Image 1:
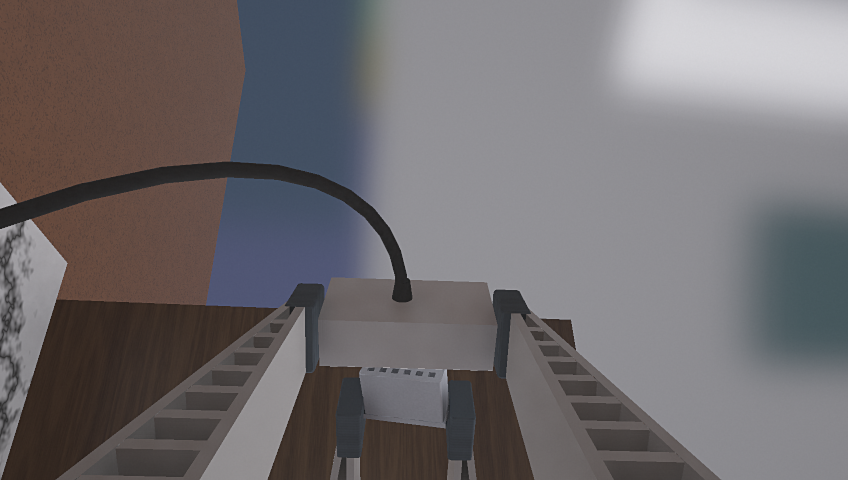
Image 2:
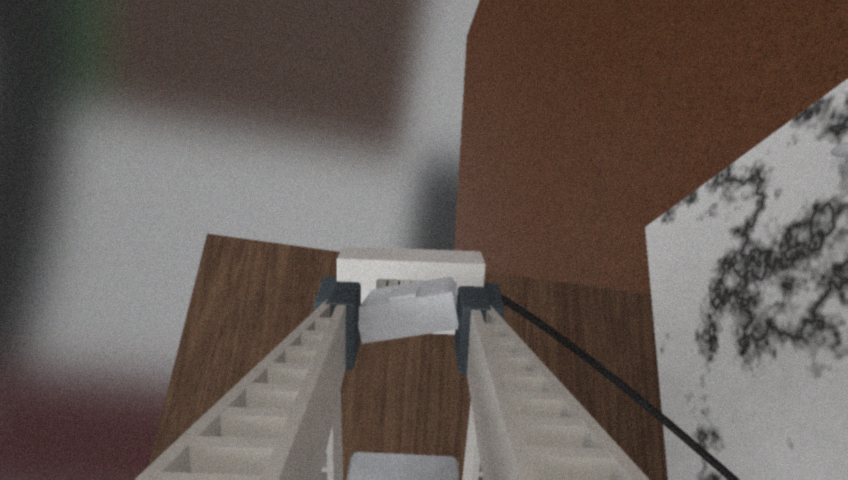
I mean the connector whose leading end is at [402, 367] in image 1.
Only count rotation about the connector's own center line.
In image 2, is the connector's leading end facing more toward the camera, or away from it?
away
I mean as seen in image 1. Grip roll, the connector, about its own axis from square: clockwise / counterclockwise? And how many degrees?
14° clockwise
